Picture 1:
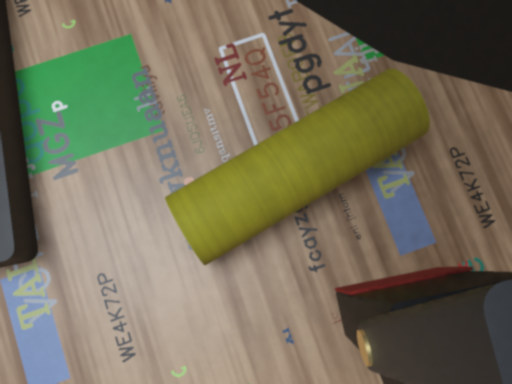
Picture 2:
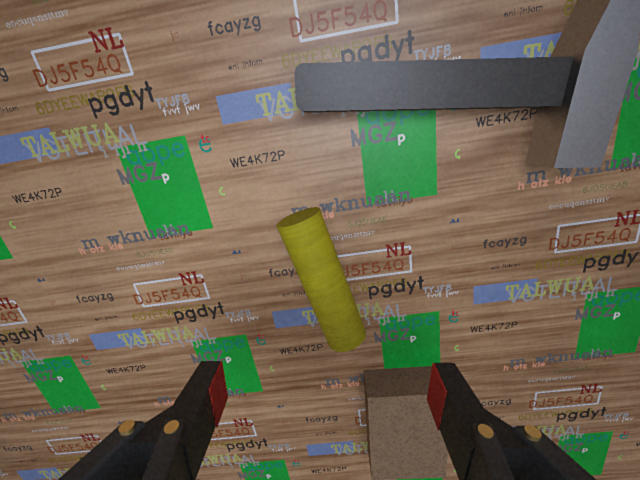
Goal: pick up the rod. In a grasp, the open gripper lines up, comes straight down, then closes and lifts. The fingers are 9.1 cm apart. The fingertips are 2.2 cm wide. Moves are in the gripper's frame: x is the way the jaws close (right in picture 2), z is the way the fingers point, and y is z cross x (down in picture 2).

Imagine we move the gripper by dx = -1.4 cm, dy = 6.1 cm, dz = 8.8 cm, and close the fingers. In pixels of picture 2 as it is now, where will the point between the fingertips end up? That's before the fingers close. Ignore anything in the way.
[308, 349]

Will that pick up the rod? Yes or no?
No

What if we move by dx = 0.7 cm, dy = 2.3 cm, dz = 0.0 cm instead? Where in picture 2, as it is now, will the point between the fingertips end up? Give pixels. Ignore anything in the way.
[340, 417]

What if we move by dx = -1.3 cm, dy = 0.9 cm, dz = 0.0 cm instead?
[297, 395]
